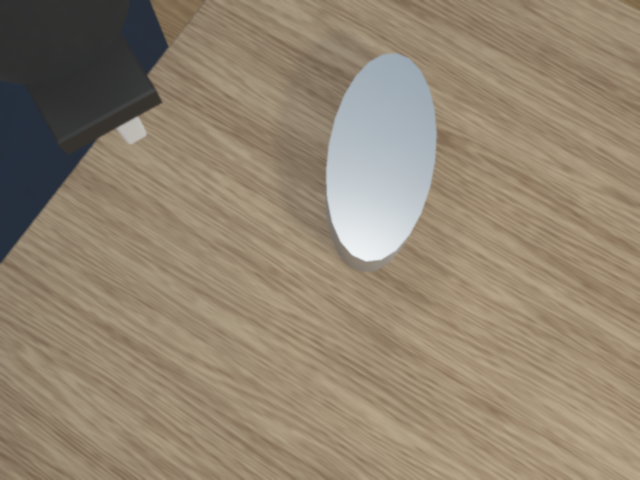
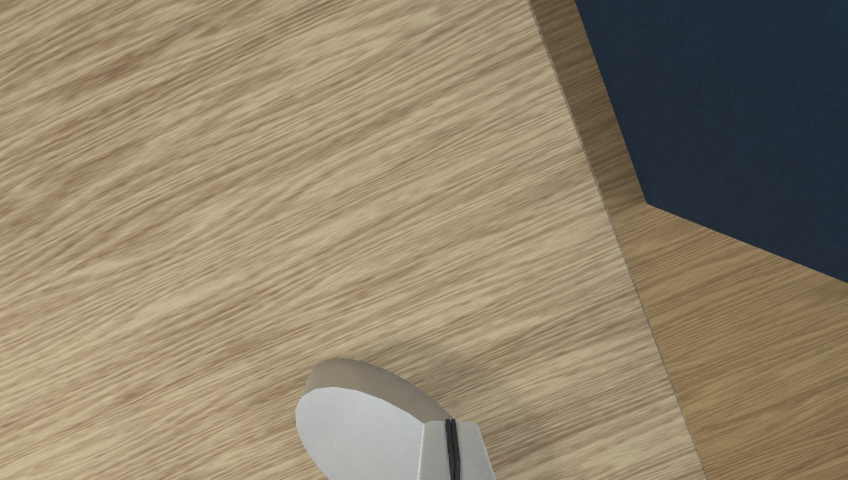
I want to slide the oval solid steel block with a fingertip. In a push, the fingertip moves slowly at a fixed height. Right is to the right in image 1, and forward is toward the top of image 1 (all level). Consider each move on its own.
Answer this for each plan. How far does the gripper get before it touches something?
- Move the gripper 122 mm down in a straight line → All the way
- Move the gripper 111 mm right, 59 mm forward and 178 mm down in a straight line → About 184 mm
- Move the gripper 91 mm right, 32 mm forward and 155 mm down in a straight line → About 177 mm
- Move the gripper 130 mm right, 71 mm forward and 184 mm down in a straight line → About 193 mm
